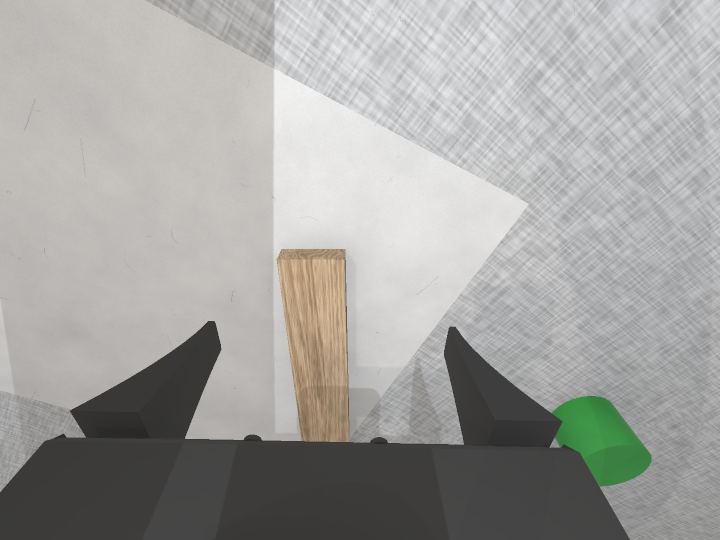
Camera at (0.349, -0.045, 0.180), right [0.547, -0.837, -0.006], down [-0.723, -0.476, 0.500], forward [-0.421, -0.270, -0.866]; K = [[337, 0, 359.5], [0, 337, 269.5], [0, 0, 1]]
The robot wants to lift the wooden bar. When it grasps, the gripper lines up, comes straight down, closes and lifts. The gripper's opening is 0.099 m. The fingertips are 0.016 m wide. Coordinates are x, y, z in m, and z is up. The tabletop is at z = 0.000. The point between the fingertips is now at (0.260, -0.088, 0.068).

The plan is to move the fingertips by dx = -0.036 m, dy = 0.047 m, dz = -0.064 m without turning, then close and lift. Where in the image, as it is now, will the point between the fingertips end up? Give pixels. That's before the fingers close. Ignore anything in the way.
(243, 271)

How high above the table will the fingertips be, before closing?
0.004 m

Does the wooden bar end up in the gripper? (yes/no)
no

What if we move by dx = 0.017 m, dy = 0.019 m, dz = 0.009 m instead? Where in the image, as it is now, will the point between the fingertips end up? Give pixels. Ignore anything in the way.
(310, 303)

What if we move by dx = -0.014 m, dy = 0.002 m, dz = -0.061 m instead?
(325, 282)

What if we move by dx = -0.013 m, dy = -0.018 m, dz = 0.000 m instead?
(351, 370)

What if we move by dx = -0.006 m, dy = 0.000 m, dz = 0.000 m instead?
(326, 345)

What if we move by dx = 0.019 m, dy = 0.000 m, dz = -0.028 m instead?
(357, 272)

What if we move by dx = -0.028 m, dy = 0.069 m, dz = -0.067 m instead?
(216, 241)

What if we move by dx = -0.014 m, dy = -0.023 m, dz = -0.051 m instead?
(359, 311)
